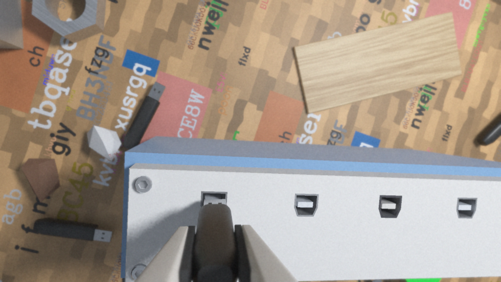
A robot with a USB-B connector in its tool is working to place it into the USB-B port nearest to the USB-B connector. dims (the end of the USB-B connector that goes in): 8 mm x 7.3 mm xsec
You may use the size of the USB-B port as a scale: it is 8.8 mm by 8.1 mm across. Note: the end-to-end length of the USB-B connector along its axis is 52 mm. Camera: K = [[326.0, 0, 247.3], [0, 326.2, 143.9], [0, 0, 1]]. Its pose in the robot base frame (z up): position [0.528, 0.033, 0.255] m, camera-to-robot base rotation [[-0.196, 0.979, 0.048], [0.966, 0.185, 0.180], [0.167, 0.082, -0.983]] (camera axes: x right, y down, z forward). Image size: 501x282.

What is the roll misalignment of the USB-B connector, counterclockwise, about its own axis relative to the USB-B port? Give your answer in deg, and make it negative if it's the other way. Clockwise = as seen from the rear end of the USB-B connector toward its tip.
3
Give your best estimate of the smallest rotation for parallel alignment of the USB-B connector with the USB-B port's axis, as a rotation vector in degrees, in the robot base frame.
[-3, -2, 0]
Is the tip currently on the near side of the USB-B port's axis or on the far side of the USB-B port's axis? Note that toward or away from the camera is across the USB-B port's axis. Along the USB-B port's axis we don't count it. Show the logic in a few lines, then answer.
Tip at (215, 208), USB-B port at (213, 203)
Gap along the axis ≈ 4.0 mm
Pushed straight in, it lands at (214, 205)
Its miss has a component of 2.3 px to the far side
Scale that way ≈ 2.51 px/mm
Offset = 2.3 / 2.51 = 0.9 mm
Answer: Far side
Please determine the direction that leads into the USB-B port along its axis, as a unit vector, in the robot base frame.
[0.00, 0.00, -1.00]
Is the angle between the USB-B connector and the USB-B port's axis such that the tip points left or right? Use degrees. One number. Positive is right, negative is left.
4
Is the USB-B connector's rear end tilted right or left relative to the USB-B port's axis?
Left
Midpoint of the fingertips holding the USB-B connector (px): (215, 238)
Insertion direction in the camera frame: [-0.17, -0.08, 0.98]
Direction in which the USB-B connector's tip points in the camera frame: [-0.10, -0.11, 0.99]
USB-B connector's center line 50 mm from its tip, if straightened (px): (230, 269)
